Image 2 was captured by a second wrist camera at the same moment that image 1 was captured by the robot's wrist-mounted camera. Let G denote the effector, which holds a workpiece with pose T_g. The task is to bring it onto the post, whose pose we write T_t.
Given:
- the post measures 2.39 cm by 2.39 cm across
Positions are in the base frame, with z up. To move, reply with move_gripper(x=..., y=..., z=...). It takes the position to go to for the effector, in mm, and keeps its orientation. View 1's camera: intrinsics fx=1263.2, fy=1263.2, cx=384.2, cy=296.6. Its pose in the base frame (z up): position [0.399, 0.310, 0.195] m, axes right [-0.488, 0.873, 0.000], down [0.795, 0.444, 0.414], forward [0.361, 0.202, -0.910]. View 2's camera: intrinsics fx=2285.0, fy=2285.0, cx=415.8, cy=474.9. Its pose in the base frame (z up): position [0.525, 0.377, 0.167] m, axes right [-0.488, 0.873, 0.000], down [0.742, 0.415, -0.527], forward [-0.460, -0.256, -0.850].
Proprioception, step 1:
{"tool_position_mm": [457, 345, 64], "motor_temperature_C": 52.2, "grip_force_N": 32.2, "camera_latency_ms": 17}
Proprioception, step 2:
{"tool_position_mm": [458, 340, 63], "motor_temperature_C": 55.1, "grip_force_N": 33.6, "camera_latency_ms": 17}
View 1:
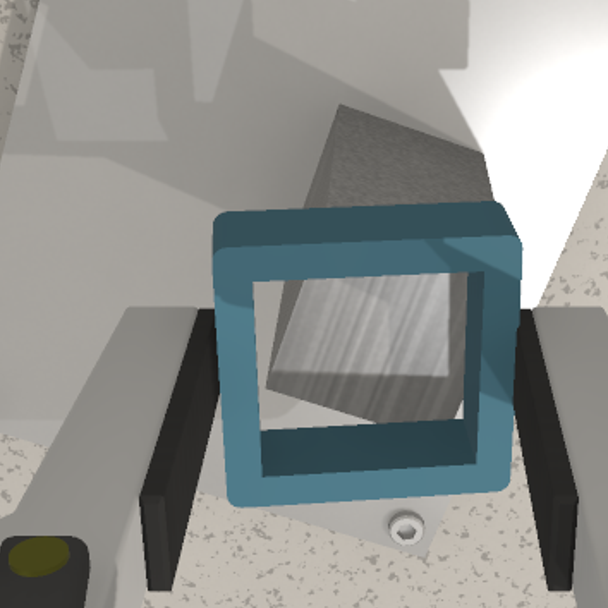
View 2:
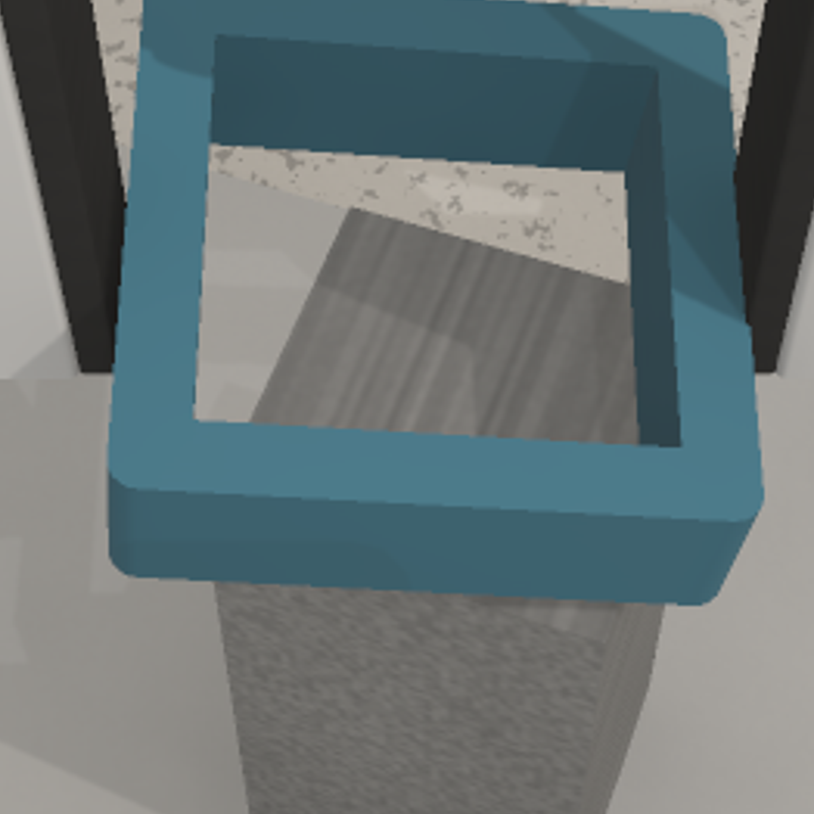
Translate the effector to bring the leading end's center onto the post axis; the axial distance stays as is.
move_gripper(x=459, y=344, z=63)
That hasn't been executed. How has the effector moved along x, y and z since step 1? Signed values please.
[1, -5, -1]
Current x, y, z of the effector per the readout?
[458, 340, 63]
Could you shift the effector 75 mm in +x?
move_gripper(x=533, y=340, z=63)
